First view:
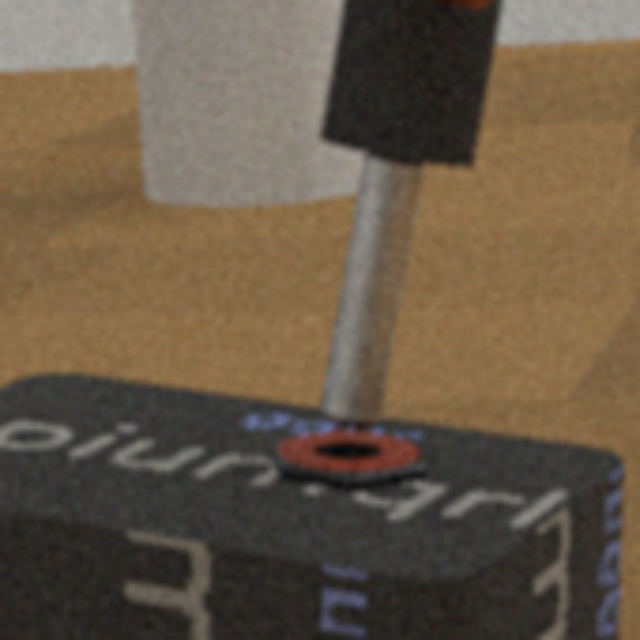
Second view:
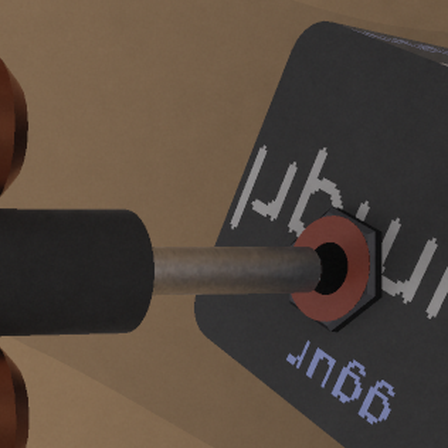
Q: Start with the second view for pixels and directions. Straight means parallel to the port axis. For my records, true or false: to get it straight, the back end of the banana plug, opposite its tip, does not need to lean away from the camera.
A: True
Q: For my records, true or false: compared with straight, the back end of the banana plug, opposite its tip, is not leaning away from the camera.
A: False
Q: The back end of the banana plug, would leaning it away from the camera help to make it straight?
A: No
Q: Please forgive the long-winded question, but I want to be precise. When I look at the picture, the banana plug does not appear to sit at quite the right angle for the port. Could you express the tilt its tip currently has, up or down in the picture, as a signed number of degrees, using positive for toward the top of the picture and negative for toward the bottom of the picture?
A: +6°
